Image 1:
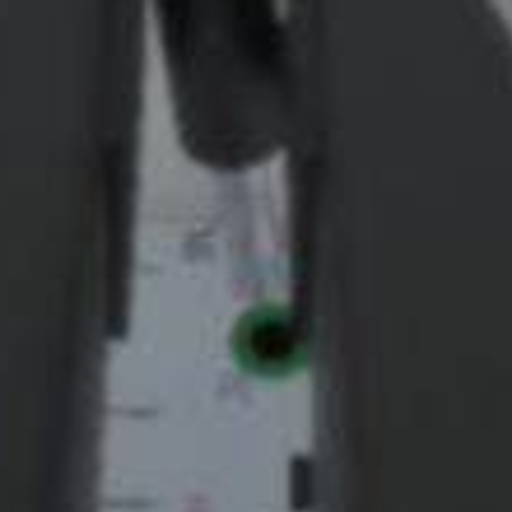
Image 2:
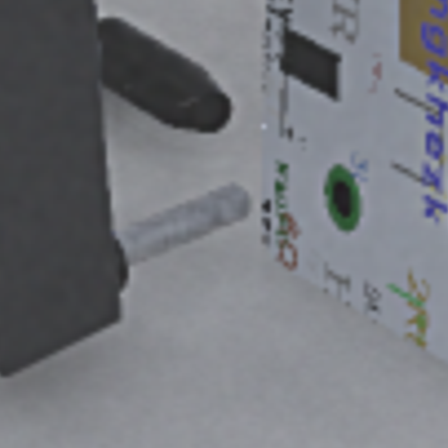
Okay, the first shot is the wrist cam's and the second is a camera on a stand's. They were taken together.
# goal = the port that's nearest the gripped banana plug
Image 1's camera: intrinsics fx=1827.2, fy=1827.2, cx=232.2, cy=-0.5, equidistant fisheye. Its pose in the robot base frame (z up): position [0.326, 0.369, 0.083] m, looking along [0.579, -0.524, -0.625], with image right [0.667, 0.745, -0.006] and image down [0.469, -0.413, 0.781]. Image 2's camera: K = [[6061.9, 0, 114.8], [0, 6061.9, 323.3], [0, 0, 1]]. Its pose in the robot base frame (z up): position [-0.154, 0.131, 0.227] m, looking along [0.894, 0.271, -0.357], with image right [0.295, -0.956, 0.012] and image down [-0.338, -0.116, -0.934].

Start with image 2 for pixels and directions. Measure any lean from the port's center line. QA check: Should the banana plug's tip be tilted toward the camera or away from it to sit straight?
The tip should be tilted 3° toward the camera.

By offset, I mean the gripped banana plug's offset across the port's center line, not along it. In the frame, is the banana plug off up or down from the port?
up

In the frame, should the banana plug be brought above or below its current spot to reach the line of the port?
Below

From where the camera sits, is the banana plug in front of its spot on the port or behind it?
in front

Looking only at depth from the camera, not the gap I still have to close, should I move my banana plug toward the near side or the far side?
Toward the far side.

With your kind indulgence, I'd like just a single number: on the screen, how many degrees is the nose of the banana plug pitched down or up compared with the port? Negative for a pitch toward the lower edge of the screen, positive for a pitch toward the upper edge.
+10°

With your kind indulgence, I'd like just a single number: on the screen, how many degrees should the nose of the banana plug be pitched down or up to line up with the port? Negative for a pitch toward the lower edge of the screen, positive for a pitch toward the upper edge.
-10°
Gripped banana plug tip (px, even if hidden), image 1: (258, 289)
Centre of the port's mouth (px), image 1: (272, 341)
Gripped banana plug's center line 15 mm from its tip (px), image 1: (238, 157)
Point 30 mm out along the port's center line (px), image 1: (288, 136)
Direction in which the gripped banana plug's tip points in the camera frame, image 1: [0.10, 0.73, 0.68]
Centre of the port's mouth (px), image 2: (343, 198)
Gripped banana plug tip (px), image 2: (242, 199)
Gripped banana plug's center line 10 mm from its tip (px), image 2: (166, 230)
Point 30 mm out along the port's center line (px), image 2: (95, 245)
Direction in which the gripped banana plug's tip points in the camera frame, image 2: [0.79, -0.34, 0.51]
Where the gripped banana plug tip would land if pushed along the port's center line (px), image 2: (351, 178)
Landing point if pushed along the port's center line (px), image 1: (253, 370)

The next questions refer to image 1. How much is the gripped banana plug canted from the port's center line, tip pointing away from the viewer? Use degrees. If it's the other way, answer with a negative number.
-8

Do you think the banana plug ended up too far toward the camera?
Yes

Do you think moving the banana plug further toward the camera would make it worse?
Yes
